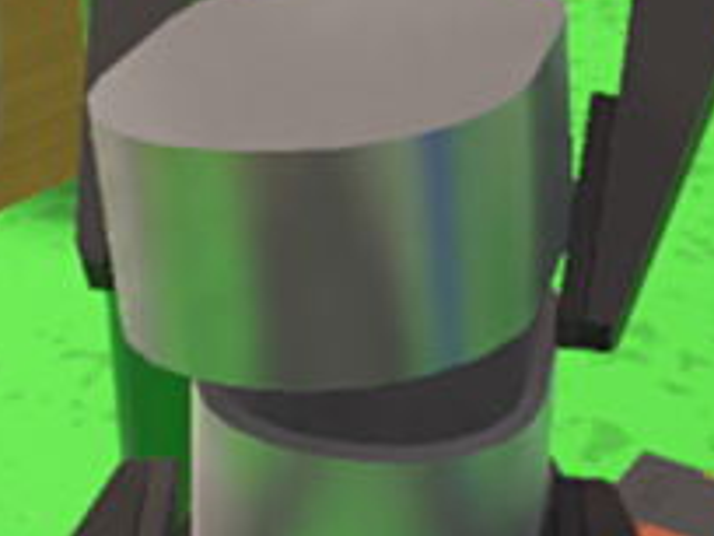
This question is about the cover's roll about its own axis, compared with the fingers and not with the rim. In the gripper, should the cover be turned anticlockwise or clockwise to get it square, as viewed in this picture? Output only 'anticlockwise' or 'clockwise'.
anticlockwise
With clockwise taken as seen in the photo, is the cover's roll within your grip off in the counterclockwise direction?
No
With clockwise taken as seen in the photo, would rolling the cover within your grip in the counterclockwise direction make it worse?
No
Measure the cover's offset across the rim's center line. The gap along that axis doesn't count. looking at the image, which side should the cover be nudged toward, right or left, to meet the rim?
right
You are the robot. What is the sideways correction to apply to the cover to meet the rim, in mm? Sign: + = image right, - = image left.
+3 mm
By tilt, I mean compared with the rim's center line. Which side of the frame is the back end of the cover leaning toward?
Left
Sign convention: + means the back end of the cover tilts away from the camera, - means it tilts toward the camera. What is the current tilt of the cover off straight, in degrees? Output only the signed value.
+2
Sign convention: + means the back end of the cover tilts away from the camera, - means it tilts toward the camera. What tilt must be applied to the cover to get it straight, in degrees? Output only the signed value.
-2
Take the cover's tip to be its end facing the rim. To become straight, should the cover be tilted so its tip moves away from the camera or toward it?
It should be tilted so its tip moves away from the camera.
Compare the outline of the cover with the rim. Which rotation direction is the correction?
Counterclockwise
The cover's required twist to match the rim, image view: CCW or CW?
CCW
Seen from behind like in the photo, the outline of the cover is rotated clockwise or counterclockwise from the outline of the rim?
clockwise
